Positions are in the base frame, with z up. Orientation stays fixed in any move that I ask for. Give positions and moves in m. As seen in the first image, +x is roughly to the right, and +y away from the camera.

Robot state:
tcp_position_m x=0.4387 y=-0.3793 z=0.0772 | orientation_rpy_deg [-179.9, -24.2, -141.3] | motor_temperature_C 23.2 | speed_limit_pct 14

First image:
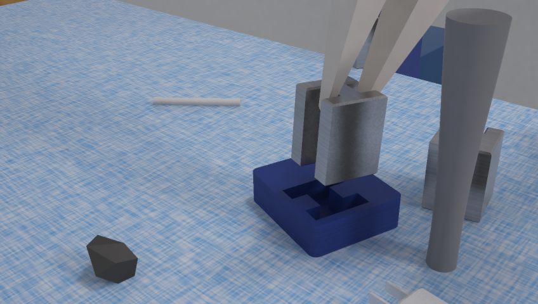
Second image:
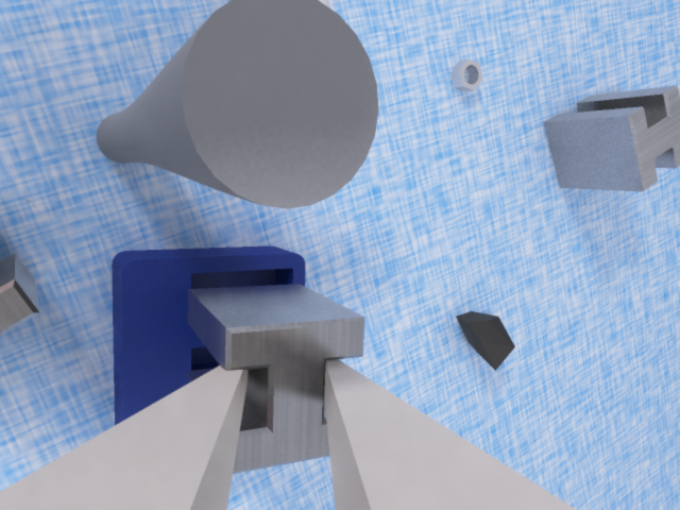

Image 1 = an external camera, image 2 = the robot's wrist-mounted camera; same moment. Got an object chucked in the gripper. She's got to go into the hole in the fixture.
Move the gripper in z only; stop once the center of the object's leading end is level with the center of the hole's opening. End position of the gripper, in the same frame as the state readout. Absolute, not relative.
x=0.4387 y=-0.3793 z=0.0589
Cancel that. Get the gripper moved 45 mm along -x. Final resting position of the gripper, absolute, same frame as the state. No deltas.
x=0.3937 y=-0.3793 z=0.0772
